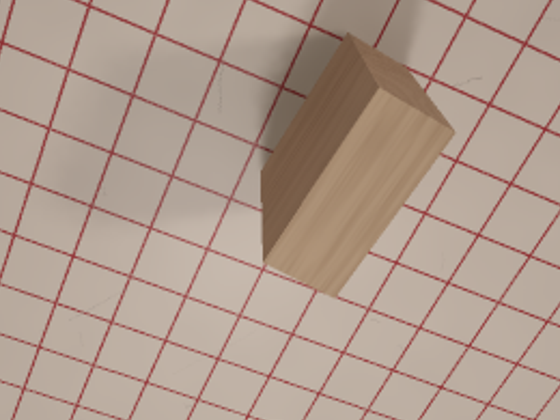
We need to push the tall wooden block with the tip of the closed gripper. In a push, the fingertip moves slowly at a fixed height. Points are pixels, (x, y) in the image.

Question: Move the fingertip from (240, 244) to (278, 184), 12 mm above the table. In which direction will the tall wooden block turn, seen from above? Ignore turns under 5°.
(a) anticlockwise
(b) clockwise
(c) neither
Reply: c
